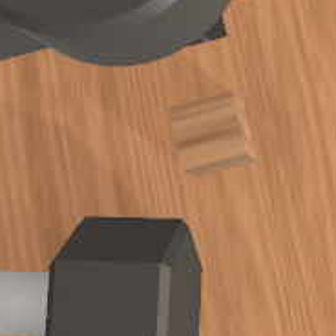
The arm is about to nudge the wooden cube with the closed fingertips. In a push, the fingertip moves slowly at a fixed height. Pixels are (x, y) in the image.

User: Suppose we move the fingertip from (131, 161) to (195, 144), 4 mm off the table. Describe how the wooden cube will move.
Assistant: It slides along with almost no turn.
